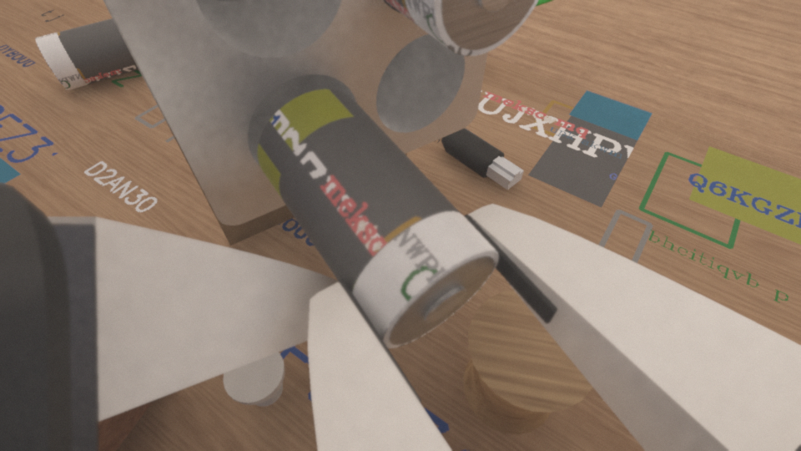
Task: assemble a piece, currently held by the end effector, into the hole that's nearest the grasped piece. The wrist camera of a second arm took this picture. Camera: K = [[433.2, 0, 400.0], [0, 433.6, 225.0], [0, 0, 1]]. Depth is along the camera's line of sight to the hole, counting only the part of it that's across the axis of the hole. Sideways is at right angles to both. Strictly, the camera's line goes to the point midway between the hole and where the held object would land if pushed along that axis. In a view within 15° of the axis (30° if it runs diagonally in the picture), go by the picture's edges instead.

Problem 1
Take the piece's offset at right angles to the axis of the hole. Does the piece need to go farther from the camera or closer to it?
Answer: Closer to the camera, by 1.3 mm.
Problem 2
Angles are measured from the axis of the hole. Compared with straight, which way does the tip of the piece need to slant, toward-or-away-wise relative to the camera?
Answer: Away from the camera
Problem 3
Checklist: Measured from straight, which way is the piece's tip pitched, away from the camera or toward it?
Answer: The tip is pitched 6° toward the camera.
